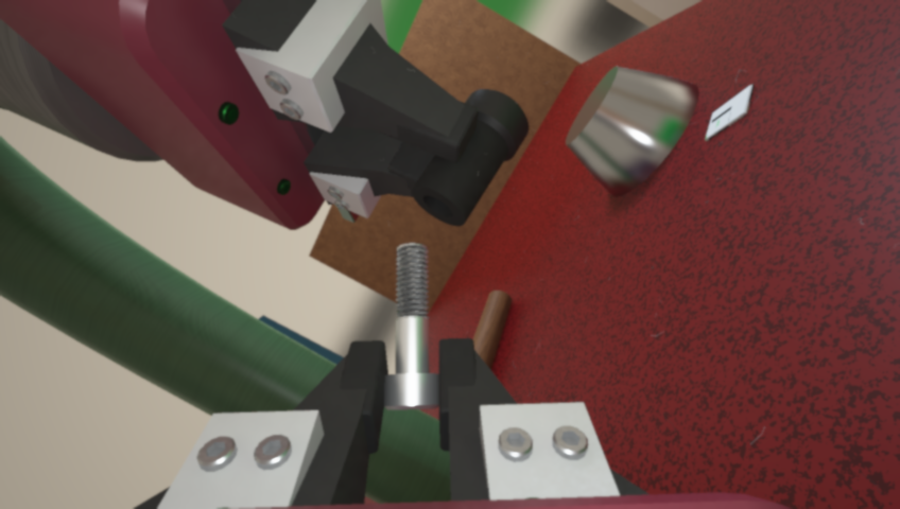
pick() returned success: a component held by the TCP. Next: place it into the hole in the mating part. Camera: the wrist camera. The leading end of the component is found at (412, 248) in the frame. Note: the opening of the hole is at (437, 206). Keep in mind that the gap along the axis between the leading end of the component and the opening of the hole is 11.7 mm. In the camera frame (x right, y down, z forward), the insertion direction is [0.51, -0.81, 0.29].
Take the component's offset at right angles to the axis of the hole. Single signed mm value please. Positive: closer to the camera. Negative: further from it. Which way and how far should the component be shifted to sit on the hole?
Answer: 3.3
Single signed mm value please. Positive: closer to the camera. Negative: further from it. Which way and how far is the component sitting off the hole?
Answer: -3.3
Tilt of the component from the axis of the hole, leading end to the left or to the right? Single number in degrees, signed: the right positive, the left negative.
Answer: -31
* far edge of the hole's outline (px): (434, 211)
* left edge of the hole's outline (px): (423, 197)
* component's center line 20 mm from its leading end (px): (412, 328)
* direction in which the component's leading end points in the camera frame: [-0.03, -0.94, 0.33]
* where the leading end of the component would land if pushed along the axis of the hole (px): (436, 211)
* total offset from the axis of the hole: 3.4 mm
